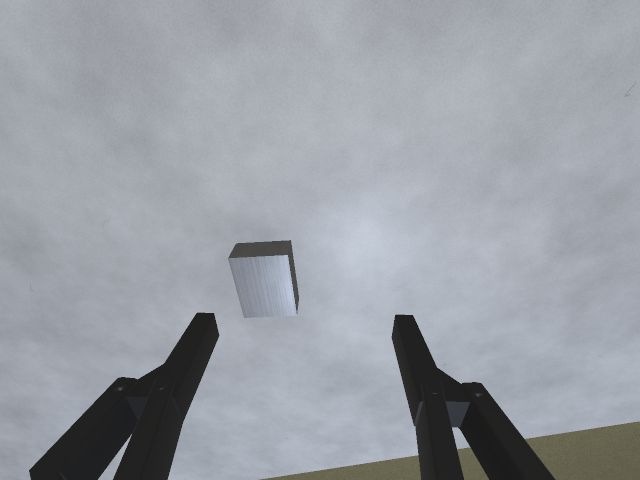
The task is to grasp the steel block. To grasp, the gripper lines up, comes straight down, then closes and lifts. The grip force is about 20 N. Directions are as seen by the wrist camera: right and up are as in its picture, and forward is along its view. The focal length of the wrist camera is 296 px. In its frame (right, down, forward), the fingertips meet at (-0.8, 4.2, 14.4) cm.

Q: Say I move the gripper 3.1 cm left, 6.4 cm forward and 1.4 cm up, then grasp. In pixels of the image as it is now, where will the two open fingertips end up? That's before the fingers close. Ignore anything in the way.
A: (204, 278) and (326, 279)

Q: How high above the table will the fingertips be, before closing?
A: 0.3 cm

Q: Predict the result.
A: It's held firmly, and lifts cleanly.

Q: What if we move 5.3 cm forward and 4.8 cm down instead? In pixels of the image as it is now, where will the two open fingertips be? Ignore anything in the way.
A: (244, 374) and (373, 376)

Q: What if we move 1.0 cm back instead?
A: (209, 331) and (398, 333)
